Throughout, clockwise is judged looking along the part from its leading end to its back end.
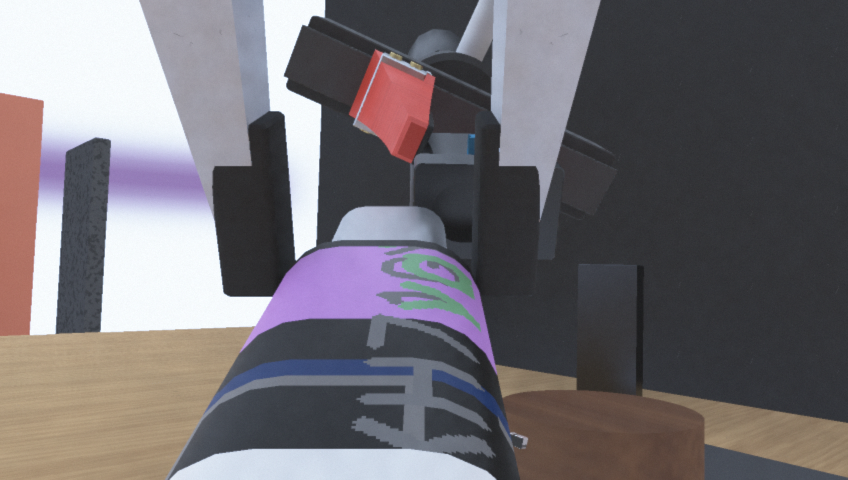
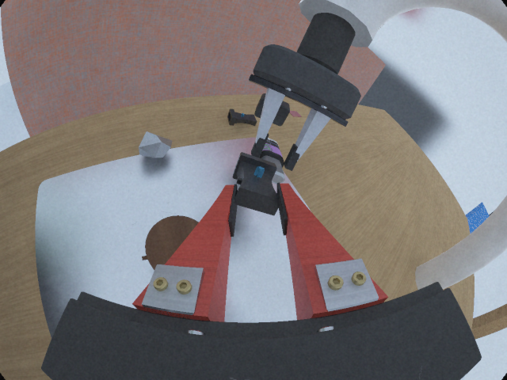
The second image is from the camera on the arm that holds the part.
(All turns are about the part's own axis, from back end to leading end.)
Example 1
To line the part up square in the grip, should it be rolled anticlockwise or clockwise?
clockwise

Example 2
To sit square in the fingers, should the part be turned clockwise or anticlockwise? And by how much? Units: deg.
clockwise, 23 deg
